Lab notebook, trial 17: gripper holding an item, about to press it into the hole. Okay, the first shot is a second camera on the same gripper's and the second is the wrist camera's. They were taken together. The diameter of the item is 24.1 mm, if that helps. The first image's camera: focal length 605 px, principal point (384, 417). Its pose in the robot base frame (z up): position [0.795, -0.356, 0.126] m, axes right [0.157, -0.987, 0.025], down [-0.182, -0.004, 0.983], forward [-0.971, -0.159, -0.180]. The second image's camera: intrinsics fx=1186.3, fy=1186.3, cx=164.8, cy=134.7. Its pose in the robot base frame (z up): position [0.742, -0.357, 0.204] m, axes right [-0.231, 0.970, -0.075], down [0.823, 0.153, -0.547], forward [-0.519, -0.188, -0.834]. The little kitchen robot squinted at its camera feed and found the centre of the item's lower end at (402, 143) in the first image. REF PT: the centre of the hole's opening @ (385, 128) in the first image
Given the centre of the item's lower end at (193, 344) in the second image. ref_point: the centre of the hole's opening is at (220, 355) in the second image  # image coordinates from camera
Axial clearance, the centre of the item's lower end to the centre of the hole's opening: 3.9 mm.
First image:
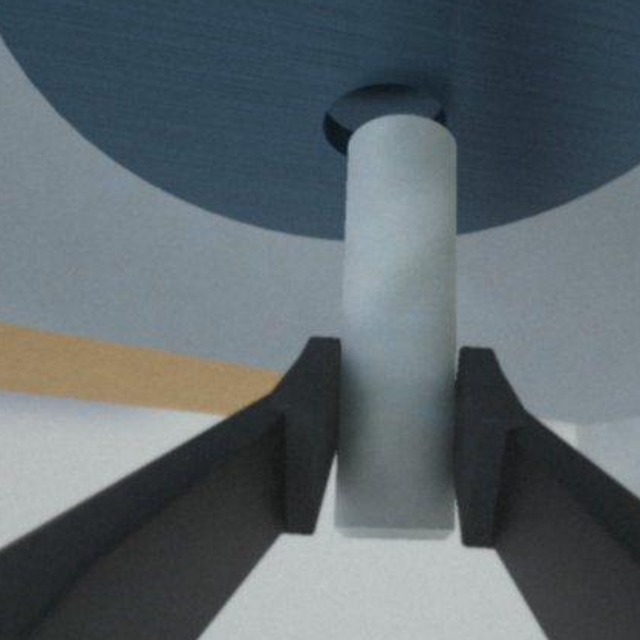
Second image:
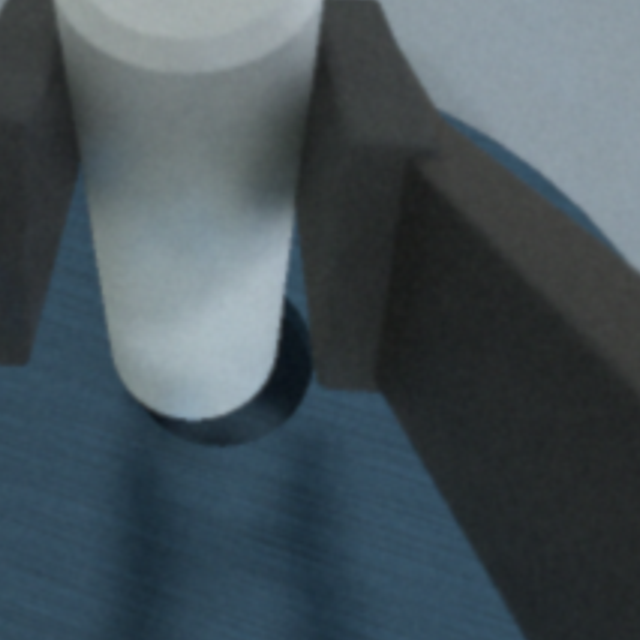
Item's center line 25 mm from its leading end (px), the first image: (400, 247)
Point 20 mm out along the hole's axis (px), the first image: (387, 209)
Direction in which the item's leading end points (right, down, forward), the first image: [0.02, -0.98, 0.18]
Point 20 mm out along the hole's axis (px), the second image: (215, 298)
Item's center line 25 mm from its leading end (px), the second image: (192, 268)
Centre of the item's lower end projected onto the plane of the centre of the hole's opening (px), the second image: (195, 354)
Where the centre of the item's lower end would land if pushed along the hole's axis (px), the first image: (402, 127)
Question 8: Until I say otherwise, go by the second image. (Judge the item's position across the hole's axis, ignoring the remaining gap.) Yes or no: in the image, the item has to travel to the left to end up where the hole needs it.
No
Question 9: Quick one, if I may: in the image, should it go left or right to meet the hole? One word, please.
right
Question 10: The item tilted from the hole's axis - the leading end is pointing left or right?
Left
